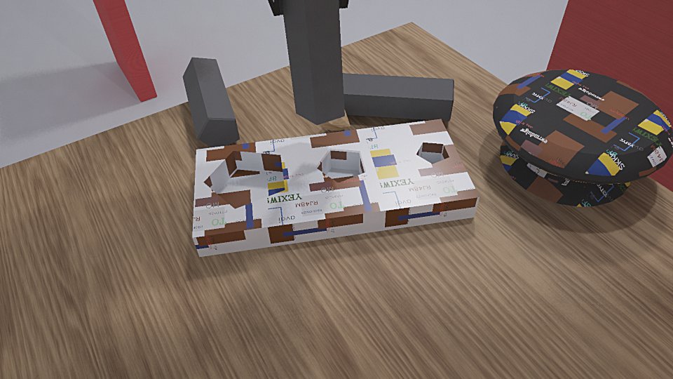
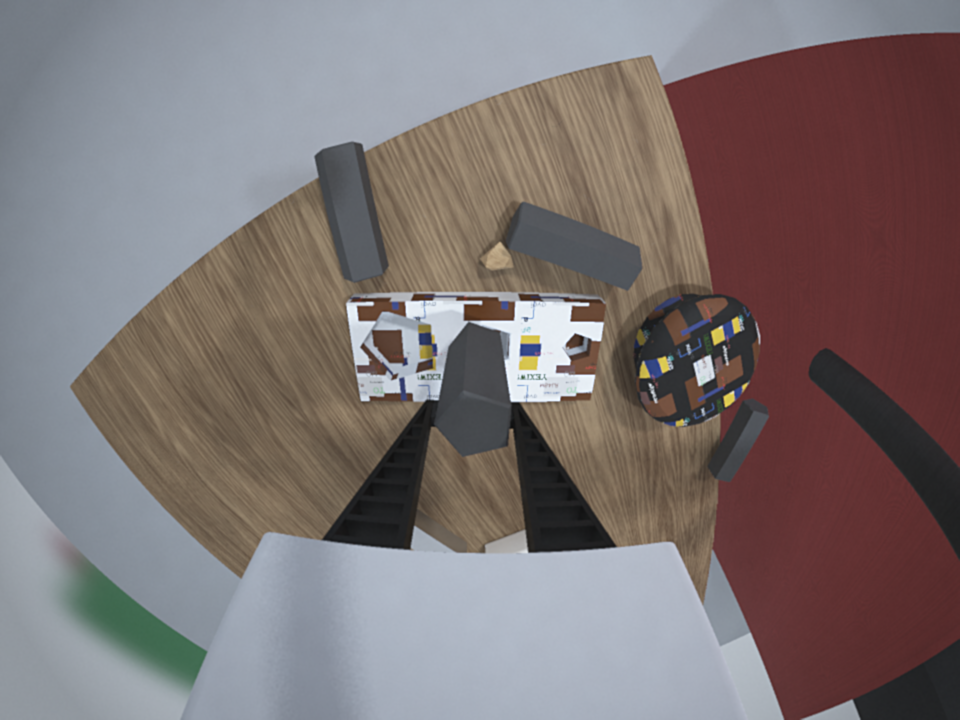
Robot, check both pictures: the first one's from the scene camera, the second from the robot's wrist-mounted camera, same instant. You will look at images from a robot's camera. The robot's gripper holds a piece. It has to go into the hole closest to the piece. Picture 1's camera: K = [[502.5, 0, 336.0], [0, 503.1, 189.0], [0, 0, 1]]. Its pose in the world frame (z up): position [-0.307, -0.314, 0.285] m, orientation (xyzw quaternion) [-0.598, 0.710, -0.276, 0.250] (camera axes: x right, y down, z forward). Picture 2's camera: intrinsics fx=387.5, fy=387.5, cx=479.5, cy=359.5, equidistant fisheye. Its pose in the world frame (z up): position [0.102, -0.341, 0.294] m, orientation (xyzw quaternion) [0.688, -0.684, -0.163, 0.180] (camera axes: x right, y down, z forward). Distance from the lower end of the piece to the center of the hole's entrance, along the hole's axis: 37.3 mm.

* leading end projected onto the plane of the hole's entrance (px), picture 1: (324, 149)
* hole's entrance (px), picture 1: (341, 164)
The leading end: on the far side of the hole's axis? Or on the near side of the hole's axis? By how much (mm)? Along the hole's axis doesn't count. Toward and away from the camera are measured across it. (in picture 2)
near side, 19.5 mm
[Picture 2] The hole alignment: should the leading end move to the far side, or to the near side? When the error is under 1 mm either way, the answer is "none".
far side
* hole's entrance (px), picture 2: (489, 347)
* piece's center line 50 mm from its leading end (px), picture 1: (316, 47)
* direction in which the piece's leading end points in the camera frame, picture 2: [0.00, -0.40, 0.92]
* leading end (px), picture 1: (321, 111)
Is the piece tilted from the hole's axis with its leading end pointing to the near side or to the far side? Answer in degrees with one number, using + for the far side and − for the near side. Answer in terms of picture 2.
4.6
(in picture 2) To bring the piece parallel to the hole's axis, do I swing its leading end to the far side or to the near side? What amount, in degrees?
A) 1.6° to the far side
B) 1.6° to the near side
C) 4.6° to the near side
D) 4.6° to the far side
C
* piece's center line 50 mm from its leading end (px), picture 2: (476, 379)
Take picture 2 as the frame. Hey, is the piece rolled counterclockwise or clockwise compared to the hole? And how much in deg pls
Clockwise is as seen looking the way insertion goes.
clockwise, 1.1°
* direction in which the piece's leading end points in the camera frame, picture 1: [0.06, 0.74, 0.67]
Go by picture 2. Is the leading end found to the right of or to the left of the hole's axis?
left
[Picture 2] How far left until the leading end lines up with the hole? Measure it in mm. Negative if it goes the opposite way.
-9.4
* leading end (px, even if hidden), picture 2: (476, 346)
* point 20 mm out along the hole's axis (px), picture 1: (341, 144)
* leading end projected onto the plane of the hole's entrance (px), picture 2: (475, 325)
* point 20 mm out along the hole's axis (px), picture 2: (490, 359)
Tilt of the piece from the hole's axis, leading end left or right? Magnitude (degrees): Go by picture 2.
right, 0.7°
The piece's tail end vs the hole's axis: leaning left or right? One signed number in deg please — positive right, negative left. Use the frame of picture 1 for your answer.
-1.6
